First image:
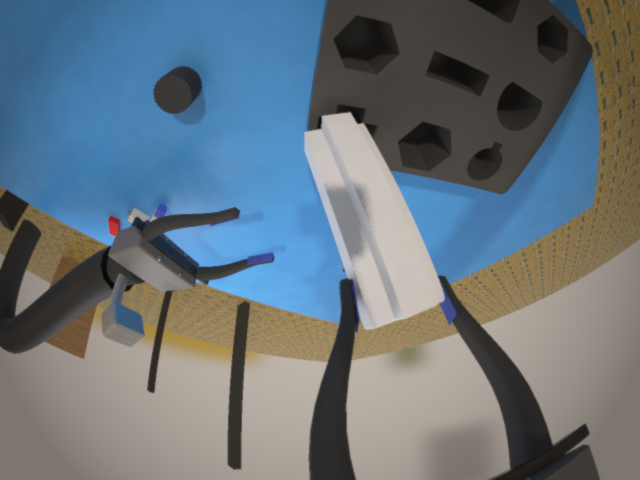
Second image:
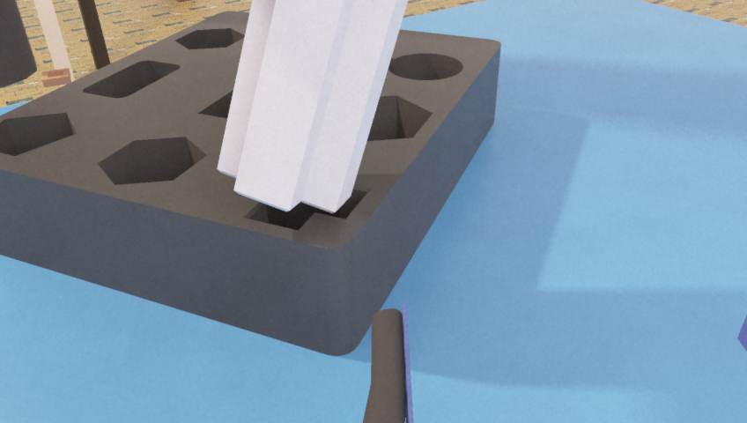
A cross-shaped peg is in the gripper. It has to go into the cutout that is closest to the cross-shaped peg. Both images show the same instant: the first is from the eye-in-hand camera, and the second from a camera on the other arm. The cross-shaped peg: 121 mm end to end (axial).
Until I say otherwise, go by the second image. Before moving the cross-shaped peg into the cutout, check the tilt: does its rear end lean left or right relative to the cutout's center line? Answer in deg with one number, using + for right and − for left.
19

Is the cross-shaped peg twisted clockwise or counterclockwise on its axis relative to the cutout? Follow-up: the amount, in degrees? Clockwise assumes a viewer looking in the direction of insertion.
8° counterclockwise

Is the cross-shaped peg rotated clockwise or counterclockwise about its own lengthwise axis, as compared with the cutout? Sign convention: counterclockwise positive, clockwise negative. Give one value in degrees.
8

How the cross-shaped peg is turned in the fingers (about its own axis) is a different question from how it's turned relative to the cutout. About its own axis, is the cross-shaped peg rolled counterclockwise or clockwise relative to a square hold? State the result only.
Clockwise

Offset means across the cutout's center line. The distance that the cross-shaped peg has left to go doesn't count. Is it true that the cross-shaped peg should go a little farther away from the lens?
Yes

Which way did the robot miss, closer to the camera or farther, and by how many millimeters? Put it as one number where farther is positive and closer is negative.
-8.0 mm

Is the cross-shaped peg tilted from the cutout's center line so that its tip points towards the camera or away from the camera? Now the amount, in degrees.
9° towards

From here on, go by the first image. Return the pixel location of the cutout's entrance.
(346, 132)

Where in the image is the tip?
(333, 135)

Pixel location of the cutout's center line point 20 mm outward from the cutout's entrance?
(349, 148)

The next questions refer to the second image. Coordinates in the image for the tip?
(285, 186)

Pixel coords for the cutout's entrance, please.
(302, 191)

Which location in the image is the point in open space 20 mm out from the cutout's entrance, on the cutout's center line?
(297, 139)

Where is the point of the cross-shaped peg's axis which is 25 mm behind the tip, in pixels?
(303, 113)

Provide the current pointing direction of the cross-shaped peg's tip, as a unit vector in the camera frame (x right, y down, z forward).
[-0.28, 0.89, 0.35]

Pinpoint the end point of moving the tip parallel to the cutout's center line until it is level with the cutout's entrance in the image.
(287, 205)

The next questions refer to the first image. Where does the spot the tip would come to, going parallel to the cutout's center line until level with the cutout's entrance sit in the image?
(332, 130)

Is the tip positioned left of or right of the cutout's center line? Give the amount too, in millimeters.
9.1 mm left
